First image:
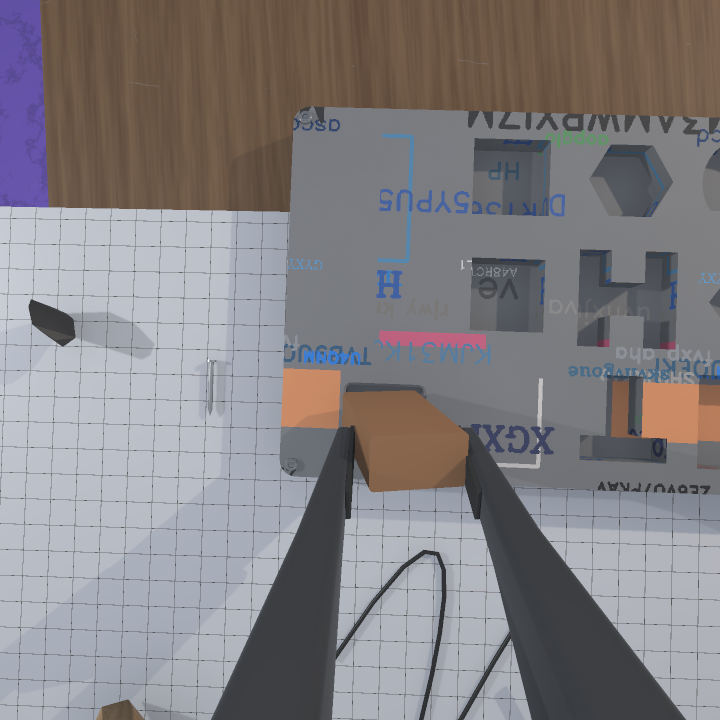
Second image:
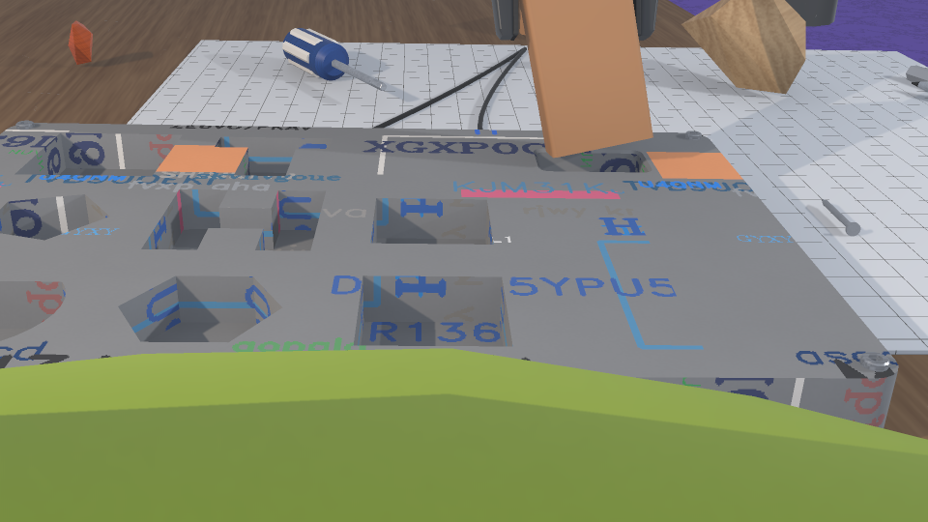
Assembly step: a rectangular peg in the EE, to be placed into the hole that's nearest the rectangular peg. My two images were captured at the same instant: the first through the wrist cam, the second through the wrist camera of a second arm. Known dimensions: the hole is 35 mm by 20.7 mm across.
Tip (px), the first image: (379, 412)
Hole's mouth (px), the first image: (384, 409)
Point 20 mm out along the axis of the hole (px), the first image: (384, 412)
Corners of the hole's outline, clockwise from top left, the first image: (346, 384), (424, 387), (422, 433), (344, 430)
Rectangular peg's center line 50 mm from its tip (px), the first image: (410, 451)
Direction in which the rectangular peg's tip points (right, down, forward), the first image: [-0.19, -0.18, 0.97]
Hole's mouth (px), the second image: (591, 160)
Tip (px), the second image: (598, 144)
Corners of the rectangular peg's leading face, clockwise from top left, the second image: (545, 150), (640, 131), (654, 137), (553, 158)
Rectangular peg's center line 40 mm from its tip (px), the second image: (578, 21)
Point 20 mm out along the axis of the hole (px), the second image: (596, 101)
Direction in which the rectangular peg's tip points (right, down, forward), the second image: [0.19, 0.95, 0.25]
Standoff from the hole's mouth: 5 mm
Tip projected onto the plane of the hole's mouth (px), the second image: (597, 159)
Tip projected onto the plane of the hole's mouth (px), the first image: (379, 411)
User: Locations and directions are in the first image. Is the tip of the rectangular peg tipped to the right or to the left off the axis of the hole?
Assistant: Left
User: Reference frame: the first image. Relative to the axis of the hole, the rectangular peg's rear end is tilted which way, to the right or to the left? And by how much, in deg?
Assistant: Right, 11.9°
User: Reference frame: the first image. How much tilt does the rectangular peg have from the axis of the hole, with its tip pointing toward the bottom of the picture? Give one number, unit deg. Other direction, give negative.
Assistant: -11.2
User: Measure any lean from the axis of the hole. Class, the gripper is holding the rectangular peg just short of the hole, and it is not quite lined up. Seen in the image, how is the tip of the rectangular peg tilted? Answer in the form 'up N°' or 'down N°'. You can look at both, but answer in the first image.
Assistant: up 11.2°
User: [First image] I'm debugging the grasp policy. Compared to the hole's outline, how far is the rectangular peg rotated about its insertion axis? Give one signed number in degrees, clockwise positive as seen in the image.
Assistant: -2.3°
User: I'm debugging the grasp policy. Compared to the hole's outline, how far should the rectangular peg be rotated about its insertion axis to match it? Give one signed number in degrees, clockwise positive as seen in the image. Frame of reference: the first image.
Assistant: 2.3°
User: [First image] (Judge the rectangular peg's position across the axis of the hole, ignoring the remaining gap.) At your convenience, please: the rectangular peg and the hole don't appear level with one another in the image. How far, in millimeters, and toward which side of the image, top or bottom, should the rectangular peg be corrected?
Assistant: Toward the top, 1 mm
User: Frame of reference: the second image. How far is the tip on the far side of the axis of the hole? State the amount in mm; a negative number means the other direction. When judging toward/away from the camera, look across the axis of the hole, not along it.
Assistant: 1
